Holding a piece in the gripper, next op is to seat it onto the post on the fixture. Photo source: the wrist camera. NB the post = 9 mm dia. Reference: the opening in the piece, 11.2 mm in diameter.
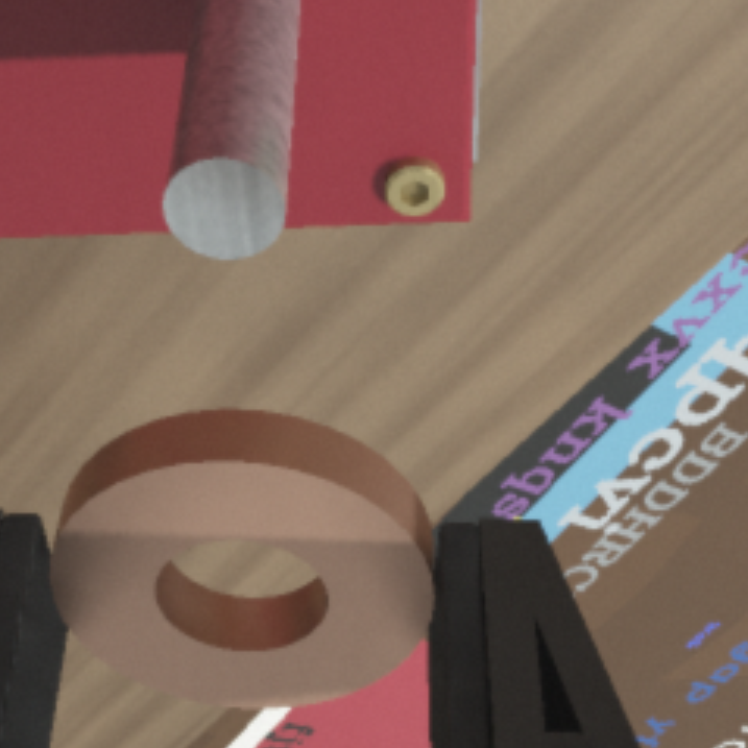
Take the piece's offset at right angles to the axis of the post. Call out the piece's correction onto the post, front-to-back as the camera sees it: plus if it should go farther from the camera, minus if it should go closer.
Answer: -7.2 mm
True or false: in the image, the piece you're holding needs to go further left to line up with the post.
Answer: True
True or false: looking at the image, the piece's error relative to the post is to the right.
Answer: True
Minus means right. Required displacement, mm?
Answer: 3.8 mm
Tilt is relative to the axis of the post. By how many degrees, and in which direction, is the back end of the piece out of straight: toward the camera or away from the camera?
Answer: 3°, toward the camera
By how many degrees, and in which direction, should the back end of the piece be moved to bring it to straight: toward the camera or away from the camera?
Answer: 3°, away from the camera
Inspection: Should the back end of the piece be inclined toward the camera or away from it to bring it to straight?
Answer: The back end should be inclined 3° away from the camera.
